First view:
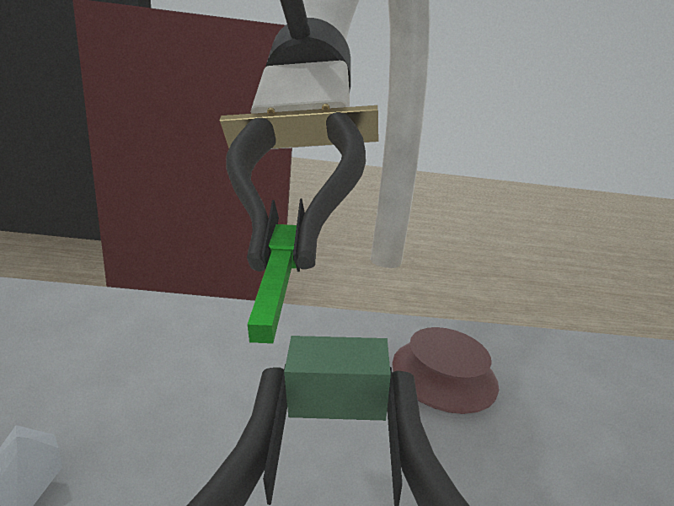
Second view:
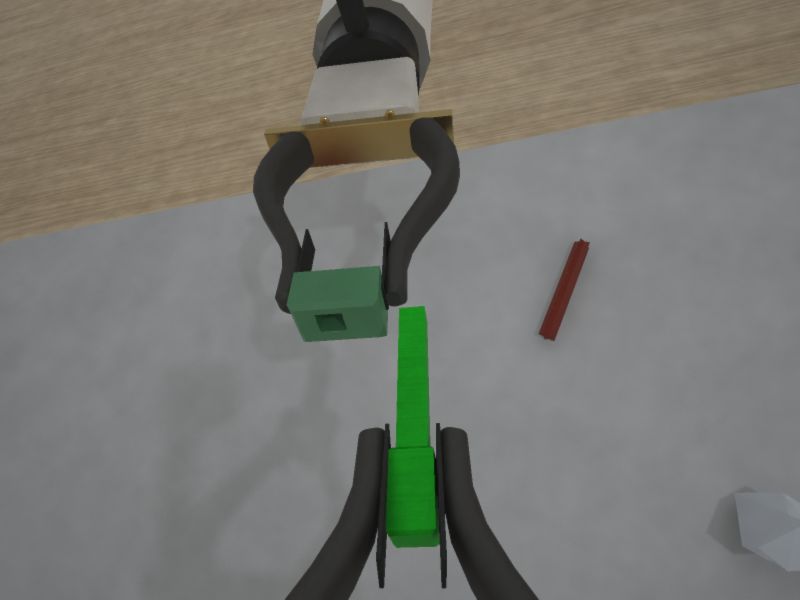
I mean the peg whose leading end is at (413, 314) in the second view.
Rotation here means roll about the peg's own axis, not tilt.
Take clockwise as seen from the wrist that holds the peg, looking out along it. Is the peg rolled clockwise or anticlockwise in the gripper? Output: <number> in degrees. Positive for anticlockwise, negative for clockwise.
6
